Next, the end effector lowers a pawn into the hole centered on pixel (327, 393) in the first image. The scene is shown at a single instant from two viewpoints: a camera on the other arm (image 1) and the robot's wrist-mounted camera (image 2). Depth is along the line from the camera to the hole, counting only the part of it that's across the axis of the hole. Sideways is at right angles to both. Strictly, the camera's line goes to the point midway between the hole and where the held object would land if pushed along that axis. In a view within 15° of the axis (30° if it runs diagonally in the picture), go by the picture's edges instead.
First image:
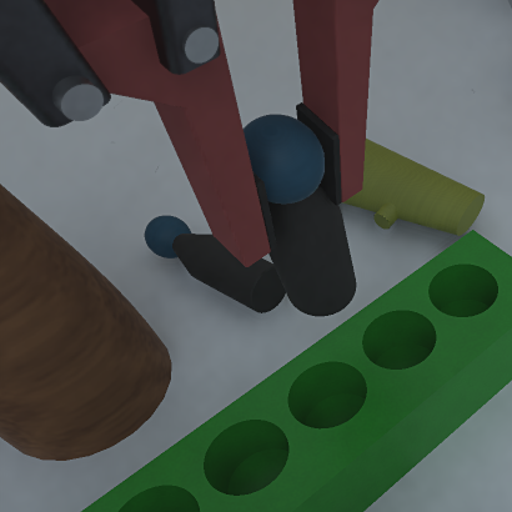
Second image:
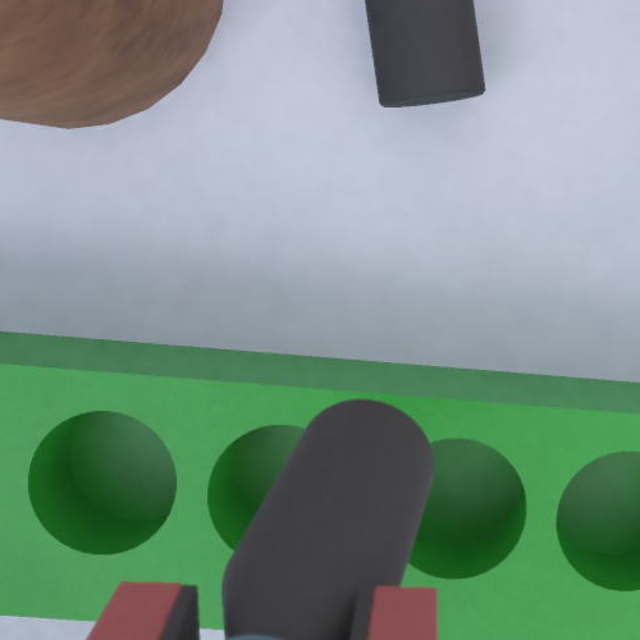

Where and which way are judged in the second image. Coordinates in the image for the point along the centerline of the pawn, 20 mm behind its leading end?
(330, 544)
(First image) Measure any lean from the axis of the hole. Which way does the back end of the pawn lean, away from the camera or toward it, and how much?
Toward the camera, 15 degrees.
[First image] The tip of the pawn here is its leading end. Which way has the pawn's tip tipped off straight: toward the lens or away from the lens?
Away from the lens, by 15°.
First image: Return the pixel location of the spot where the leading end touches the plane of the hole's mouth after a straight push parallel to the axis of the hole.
(340, 339)
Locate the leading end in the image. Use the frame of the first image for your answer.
(321, 286)
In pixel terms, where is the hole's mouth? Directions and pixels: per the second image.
(280, 496)
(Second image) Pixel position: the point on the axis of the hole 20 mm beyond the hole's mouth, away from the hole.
(254, 538)
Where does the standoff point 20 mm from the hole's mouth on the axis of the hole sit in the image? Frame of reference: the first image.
(309, 351)
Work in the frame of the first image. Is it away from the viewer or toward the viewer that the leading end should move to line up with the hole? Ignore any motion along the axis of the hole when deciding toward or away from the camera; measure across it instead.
toward
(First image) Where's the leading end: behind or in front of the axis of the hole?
behind
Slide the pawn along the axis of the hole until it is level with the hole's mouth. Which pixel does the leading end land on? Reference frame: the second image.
(381, 423)
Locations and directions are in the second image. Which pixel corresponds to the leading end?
(366, 460)
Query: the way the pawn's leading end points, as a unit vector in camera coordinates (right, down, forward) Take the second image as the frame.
[0.06, -0.28, 0.96]
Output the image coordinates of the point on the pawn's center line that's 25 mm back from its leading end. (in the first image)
(304, 233)
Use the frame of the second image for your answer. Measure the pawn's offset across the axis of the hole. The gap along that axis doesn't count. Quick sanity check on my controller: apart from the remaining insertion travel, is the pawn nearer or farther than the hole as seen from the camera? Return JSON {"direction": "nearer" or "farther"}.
{"direction": "nearer"}
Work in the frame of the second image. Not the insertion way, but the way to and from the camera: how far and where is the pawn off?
16 mm too close to the camera
